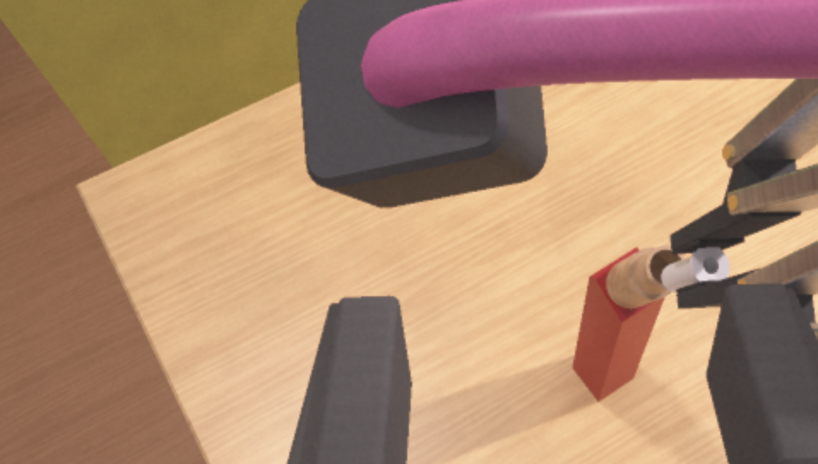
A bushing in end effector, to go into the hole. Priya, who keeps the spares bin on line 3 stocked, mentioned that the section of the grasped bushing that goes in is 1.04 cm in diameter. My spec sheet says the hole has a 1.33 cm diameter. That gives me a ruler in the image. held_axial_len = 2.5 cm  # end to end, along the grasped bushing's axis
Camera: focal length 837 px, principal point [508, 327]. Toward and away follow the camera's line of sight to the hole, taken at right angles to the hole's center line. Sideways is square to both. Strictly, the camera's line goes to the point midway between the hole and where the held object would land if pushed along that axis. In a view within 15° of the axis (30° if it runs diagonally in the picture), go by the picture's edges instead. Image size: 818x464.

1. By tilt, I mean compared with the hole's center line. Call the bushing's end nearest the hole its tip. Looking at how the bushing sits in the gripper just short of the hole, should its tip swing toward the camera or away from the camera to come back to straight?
Its tip should swing 5° away from the camera.
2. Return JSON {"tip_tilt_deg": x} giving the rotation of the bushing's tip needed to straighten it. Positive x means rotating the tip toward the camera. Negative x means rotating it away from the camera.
{"tip_tilt_deg": -5}
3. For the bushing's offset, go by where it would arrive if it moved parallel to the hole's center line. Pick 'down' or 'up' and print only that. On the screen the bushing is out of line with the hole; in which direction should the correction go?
up
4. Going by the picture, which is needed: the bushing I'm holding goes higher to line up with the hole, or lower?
higher
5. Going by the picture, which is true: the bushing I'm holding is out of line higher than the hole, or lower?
lower
